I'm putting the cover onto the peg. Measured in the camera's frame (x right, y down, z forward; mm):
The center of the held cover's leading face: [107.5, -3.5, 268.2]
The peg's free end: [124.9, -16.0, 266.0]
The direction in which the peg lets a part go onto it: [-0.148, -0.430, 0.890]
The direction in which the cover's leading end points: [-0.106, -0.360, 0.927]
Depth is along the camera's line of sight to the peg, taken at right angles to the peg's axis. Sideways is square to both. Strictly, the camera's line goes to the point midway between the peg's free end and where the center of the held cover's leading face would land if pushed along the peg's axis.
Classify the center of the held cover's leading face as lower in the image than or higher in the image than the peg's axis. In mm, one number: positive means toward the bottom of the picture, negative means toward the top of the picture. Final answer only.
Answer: 20.3

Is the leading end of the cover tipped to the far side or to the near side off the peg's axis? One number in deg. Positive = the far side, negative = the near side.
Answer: 5

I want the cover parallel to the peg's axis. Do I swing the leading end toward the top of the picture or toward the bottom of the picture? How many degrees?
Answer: Up, 2 degrees

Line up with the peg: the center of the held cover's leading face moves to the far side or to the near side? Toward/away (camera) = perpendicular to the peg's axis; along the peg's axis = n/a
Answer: Far side
